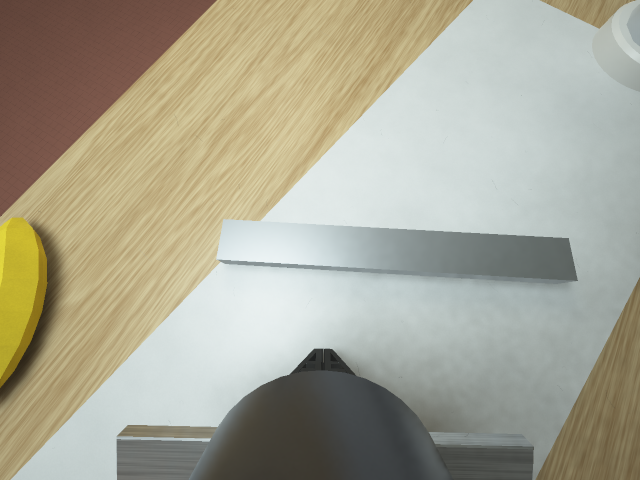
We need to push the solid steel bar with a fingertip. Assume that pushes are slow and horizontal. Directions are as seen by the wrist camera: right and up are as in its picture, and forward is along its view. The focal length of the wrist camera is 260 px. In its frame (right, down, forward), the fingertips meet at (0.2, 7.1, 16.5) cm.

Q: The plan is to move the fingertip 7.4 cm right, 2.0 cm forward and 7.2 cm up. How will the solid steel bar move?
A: It slides, and turns counterclockwise by about 10° (seen from above).

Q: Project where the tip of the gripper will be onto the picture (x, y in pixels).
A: (427, 239)
